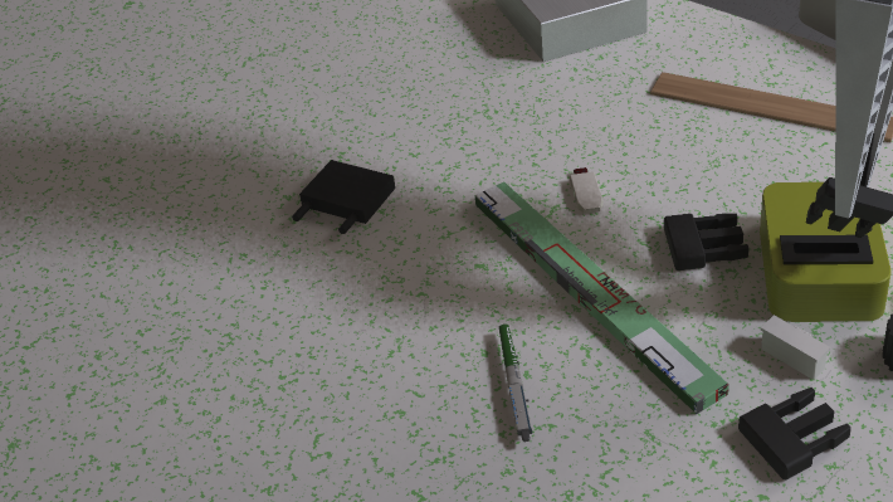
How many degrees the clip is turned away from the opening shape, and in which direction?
9° clockwise

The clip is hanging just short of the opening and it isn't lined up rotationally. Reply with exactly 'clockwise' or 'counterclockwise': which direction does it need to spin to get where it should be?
counterclockwise

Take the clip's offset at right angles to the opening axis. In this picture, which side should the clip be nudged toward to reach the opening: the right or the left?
It should be nudged toward the left.

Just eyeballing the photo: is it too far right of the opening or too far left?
It's too far right.

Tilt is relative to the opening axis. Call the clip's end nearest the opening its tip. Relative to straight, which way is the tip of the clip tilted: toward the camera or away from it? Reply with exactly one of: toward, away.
away

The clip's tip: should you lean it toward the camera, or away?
toward

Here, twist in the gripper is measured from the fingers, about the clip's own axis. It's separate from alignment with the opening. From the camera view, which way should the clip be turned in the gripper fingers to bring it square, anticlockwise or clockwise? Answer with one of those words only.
clockwise

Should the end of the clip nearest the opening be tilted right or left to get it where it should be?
right

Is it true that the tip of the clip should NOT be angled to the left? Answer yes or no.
yes

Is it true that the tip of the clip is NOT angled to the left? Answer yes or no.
no
